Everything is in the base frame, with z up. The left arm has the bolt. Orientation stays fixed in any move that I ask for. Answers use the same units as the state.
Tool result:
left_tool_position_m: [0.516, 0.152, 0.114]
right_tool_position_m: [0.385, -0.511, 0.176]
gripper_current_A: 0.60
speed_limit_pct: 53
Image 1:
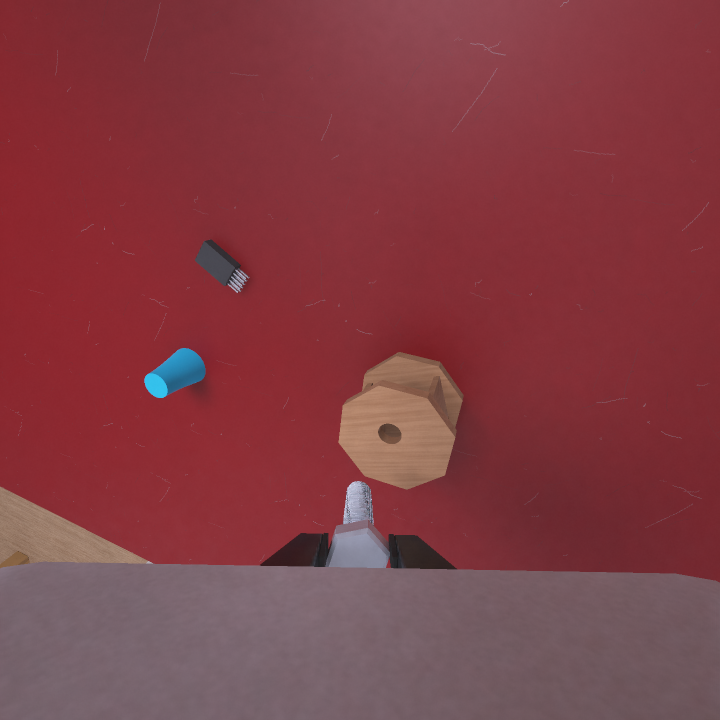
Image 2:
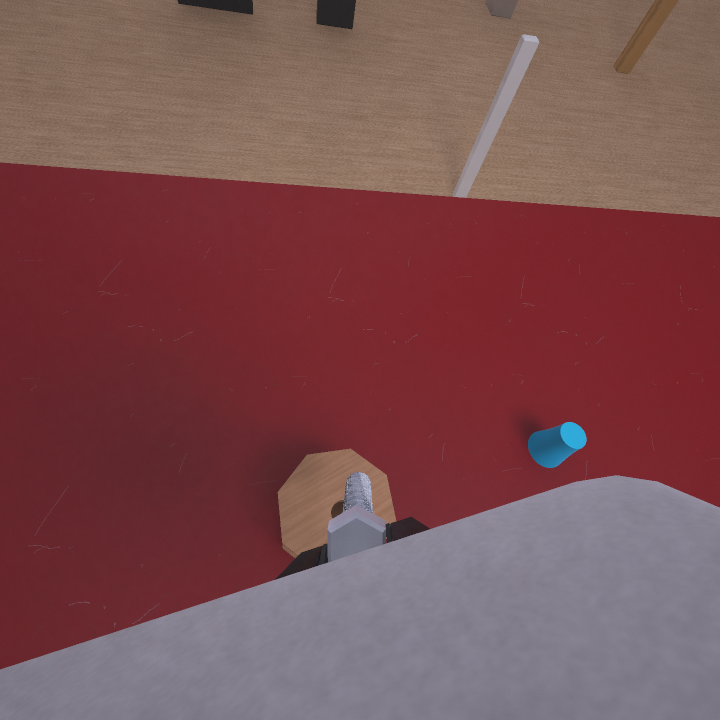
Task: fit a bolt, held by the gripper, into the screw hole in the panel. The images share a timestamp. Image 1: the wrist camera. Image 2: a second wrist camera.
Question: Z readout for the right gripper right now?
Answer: 0.176
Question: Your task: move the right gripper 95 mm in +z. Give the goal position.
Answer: [0.385, -0.511, 0.271]
